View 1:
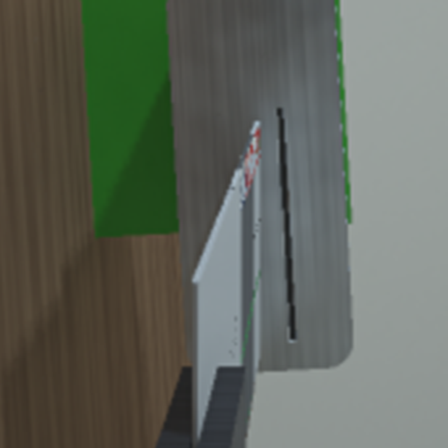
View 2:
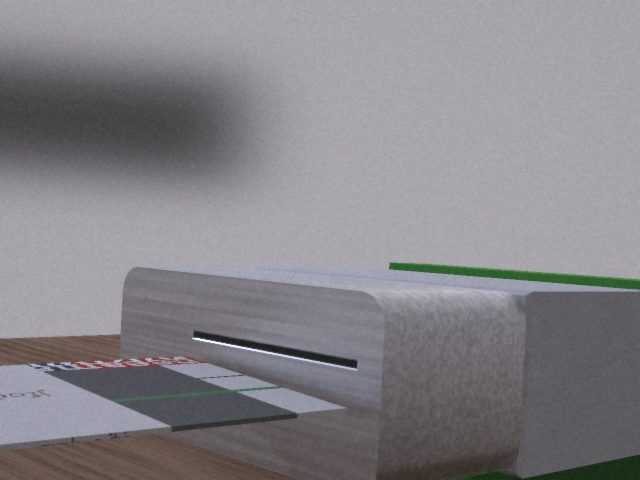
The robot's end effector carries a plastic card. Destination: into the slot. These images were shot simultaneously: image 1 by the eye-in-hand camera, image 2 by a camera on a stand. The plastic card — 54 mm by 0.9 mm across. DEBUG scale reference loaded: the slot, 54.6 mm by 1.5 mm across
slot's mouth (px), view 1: [286, 224]
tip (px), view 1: [257, 238]
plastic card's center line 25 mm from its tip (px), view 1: [246, 285]
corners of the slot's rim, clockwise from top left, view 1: [277, 111], [283, 111], [296, 336], [289, 337]
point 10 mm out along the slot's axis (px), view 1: [284, 240]
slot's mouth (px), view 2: [266, 348]
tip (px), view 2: [259, 381]
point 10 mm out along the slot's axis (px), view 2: [228, 349]
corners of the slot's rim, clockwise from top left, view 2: [194, 331], [353, 360], [352, 368], [194, 337]
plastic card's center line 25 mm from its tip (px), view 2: [156, 389]
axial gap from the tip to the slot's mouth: 0.0029 m
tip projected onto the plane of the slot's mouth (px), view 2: [270, 380]
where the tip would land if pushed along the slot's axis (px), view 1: [258, 233]
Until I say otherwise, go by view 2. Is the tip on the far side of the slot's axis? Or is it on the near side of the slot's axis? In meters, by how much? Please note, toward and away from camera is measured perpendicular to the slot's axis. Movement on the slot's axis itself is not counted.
0.0007 m to the near side
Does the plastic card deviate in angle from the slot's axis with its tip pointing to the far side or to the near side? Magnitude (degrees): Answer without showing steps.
0°
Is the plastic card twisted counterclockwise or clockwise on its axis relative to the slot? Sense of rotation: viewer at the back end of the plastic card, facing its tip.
clockwise
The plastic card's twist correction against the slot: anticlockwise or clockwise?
The twist correction is anticlockwise.
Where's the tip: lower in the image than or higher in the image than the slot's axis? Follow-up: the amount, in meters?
0.0069 m lower
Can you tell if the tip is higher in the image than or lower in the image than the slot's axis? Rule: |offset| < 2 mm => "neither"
lower
